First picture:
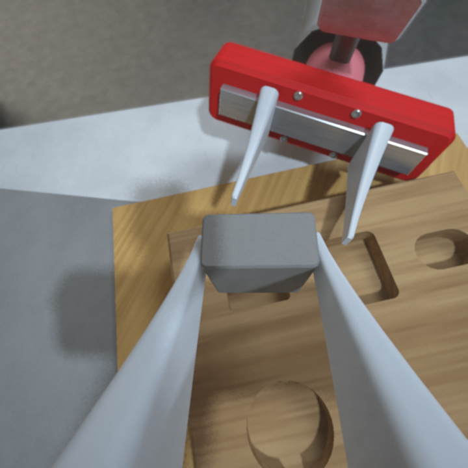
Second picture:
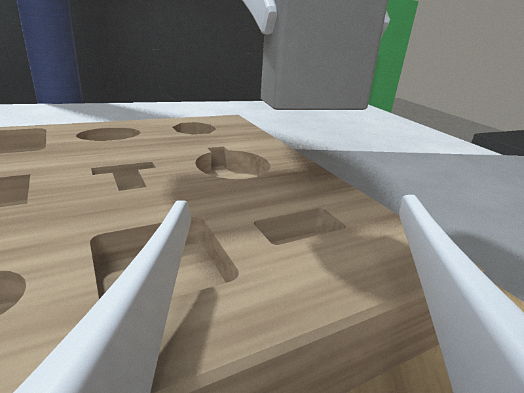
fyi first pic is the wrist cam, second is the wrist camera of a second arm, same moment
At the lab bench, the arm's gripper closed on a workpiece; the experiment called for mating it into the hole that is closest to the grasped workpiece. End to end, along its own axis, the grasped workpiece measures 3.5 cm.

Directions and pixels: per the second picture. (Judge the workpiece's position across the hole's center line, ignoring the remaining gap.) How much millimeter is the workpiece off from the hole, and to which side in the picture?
2 mm to the left
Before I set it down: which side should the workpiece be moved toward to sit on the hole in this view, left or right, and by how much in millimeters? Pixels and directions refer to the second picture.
Right, 2 millimeters
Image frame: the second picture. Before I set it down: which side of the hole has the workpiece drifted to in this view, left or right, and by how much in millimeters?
Left, 2 millimeters
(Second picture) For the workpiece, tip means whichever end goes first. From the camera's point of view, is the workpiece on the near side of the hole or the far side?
The far side.
